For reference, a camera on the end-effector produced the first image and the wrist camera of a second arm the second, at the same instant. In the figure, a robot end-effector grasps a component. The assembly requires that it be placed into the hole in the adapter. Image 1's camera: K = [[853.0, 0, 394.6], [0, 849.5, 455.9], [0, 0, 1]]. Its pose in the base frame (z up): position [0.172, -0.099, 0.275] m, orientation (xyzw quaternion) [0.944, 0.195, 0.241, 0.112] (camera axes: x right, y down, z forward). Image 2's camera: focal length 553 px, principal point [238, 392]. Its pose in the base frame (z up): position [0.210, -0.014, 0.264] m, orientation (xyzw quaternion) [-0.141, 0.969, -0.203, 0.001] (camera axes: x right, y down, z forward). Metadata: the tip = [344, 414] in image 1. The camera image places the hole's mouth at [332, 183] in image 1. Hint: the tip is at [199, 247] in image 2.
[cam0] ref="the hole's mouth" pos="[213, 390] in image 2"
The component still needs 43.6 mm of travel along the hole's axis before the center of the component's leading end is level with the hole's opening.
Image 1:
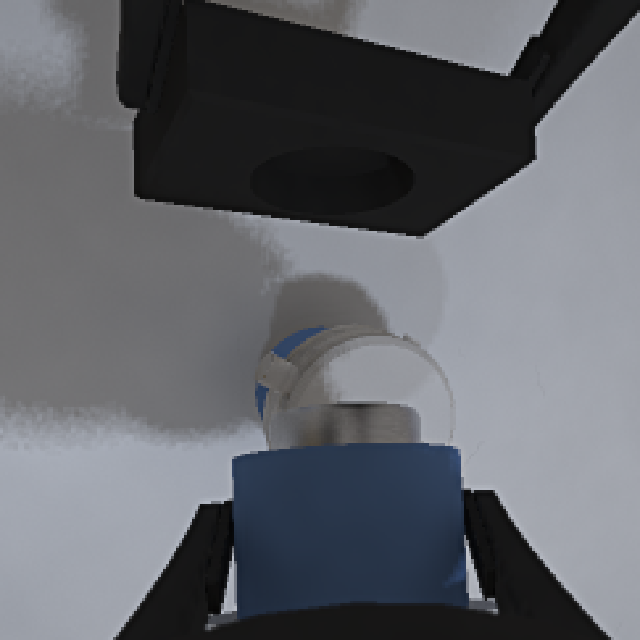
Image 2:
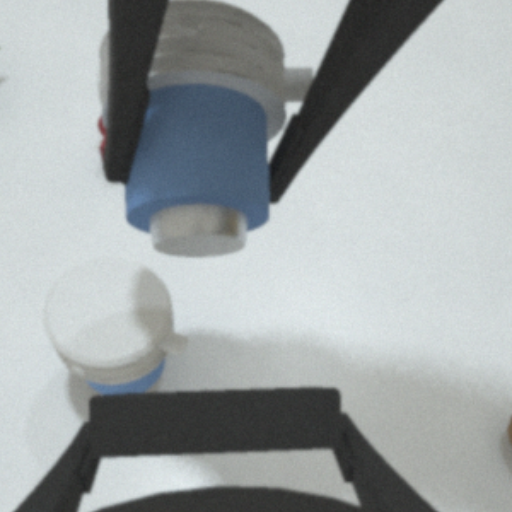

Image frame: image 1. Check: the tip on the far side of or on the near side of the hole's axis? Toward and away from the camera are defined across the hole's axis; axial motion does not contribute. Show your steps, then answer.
Image 1: tip at [344, 414], hole at [332, 183]
Image 2: tip at [199, 247], hole at [213, 390]
Let g be the gap along the axis, d the offset away from image 1's camera, and s the offset to the right in image 1
s ≈ 0.3 mm
In image 1 it looks 42.5 mm out along the axis: 0.92 g + 0.4 d = 42.5
In image 2 it looks 43.7 mm out along the axis: 1.0 g + 0.01 d = 43.7
Solving: g = 43.6 mm, d = 5.9 mm
Answer: Far side
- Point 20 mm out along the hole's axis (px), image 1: [337, 285]
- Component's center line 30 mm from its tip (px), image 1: [351, 570]
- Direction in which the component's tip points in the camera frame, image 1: [-0.05, -0.99, 0.09]
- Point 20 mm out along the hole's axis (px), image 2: [211, 322]
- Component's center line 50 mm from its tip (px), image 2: [193, 80]
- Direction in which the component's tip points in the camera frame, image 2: [0.03, 1.00, 0.02]
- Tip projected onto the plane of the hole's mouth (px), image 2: [204, 390]
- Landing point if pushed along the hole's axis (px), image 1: [335, 196]
